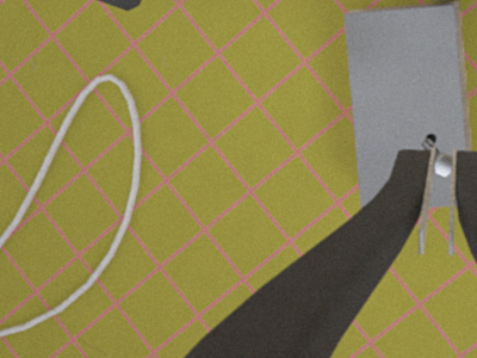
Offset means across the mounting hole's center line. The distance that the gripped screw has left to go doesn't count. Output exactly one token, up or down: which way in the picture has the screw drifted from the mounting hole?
up

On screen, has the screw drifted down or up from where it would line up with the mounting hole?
Up

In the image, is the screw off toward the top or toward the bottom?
Top

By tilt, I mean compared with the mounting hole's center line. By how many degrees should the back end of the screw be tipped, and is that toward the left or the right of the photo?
14°, toward the left.
